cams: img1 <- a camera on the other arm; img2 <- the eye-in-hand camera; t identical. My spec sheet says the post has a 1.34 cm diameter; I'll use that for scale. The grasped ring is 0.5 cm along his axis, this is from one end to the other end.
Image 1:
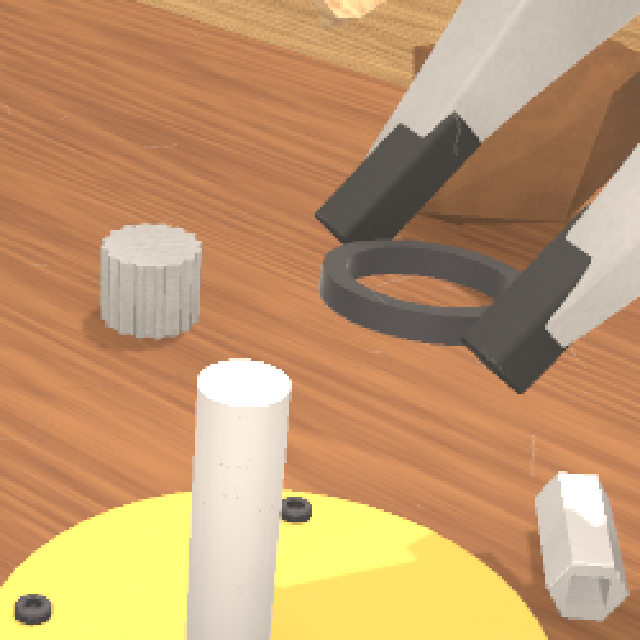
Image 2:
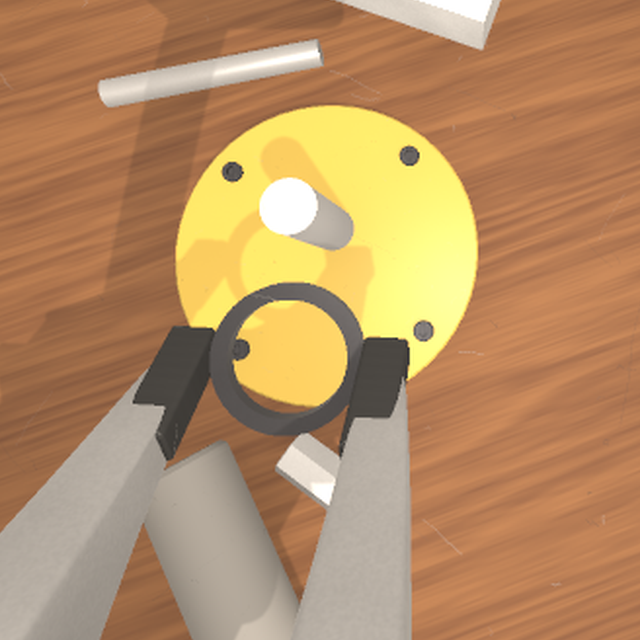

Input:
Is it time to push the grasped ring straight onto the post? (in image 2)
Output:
No. Tilt the grasped ring's back end 6° toward the top of the picture and 4° away from the viewer, pivoting on its leading end. Shift the grasped ring 32.8 mm toward the top of the picture and 7.0 mm away from the viewer. Then guide it straight on.
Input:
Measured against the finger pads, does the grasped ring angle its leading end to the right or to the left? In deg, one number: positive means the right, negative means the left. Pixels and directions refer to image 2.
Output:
-6
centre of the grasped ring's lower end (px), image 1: (423,304)
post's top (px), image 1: (244,382)
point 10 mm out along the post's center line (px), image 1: (248,321)
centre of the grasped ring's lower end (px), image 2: (291,355)
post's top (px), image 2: (288,206)
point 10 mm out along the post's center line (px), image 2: (275,199)
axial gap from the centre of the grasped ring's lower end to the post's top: 3.5 mm
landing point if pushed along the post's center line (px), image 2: (295,353)
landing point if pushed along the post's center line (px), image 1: (421,324)
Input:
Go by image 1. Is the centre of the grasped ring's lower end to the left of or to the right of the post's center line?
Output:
right
